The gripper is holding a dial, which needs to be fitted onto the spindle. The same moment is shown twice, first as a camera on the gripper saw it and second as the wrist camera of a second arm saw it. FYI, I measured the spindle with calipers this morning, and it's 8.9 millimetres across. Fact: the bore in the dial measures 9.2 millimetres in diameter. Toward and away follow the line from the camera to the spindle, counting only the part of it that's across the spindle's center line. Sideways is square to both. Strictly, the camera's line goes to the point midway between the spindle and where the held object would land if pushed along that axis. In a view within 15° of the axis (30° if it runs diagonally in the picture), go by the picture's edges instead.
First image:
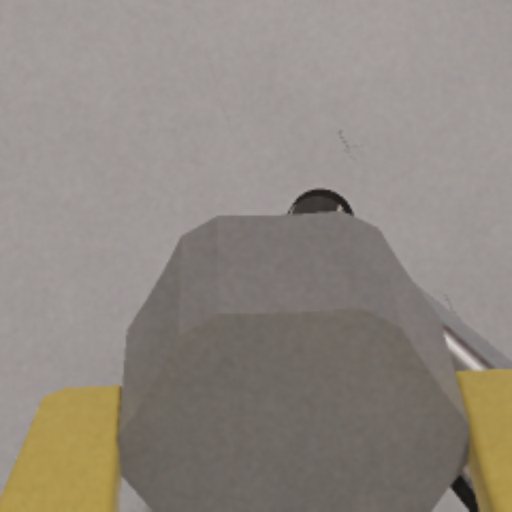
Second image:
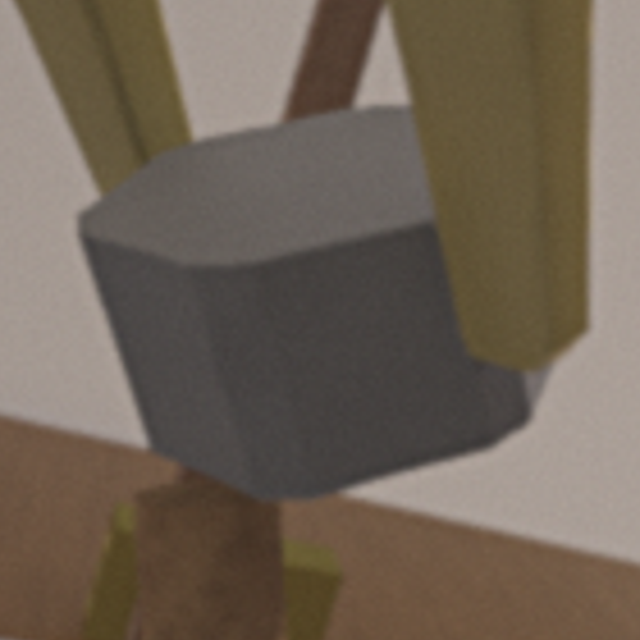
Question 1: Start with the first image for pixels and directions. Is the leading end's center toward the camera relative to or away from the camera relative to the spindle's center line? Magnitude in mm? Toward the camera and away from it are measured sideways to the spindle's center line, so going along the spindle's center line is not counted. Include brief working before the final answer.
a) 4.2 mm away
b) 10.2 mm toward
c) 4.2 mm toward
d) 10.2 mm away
The first image: leading end at [283, 339], spindle at [239, 414]
The second image: leading end at [363, 388], spindle at [207, 492]
Let g be the gap along the axis, d the offset away from the first image's camera, and s the offset to the right in the first image
s ≈ 1.1 mm
In the first image it looks -7.5 mm out along the axis: 0.33 g + 0.94 d - 0.01 s = -7.5
In the second image it looks 6.3 mm out along the axis: 0.98 g - 0.03 d - 0.19 s = 6.3
Solving: g = 6.3 mm, d = -10.2 mm
Answer: b

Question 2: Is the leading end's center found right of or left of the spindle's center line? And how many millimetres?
right, 1.1 mm

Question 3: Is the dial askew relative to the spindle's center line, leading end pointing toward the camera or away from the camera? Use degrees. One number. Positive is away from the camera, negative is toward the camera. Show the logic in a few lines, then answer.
Leading end at [283, 339]
10 mm back along its center line: [290, 410]
If it were straight, that would be at [270, 371]
The difference has a component of 30.2 px away from the camera
At about 11.97 px/mm, that's 30.2 / 11.97 = 2.5 mm
Its tail end leans asin(2.5 / 10) = 14° that way, so its leading end points toward the camera
Answer: -14
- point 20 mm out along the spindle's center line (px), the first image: [205, 493]
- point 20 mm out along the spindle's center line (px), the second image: [190, 177]
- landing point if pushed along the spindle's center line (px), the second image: [366, 480]
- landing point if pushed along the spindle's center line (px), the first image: [290, 321]
